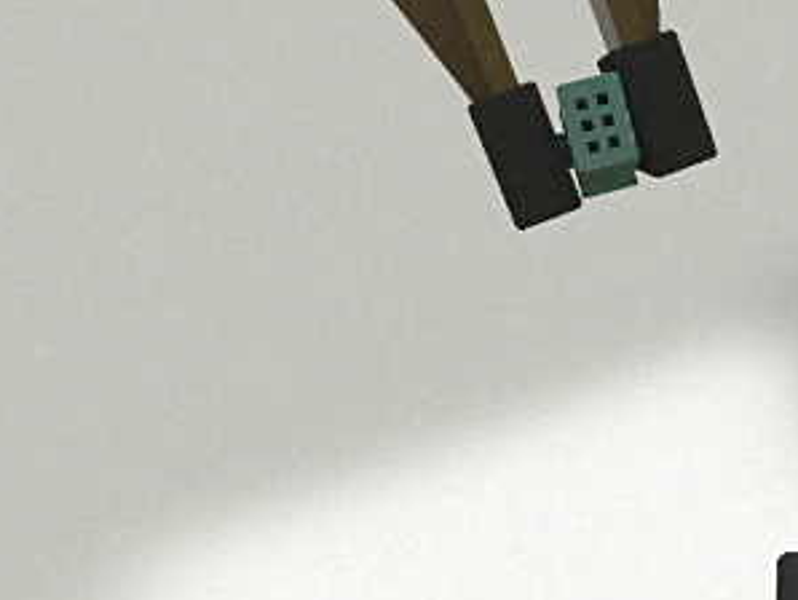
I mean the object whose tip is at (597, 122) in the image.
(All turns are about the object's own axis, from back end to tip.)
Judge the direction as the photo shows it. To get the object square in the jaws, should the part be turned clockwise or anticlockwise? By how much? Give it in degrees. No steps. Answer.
anticlockwise, 6°
